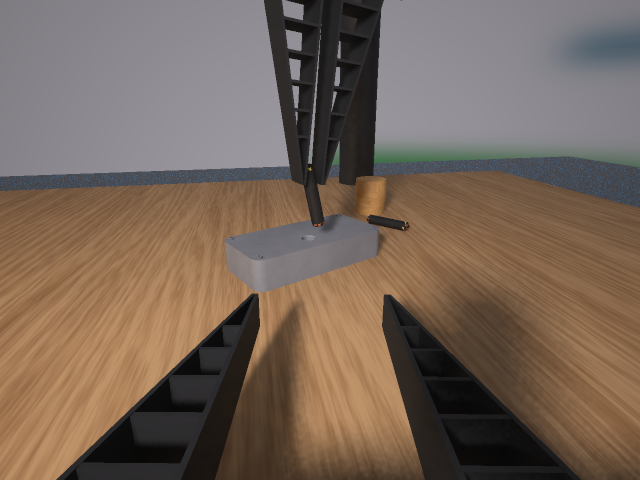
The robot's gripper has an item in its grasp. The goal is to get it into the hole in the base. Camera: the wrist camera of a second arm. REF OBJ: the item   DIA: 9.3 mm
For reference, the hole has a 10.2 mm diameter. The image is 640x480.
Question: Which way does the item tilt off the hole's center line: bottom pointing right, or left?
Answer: Right
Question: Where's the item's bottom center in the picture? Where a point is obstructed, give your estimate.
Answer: (318, 225)
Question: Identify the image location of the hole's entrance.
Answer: (308, 237)
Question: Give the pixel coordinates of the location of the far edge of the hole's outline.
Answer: (308, 235)
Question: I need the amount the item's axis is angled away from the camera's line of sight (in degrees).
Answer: 68
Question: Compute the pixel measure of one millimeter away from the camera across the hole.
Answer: 0.5
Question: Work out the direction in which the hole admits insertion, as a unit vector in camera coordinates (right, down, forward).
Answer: [0.01, 0.94, 0.34]
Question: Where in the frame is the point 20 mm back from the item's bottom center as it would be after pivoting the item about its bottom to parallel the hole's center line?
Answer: (318, 198)
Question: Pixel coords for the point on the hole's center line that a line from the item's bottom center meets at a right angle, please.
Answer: (308, 223)
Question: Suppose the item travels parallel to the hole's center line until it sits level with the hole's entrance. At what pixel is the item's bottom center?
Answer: (318, 239)
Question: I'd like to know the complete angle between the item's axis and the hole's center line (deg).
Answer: 11
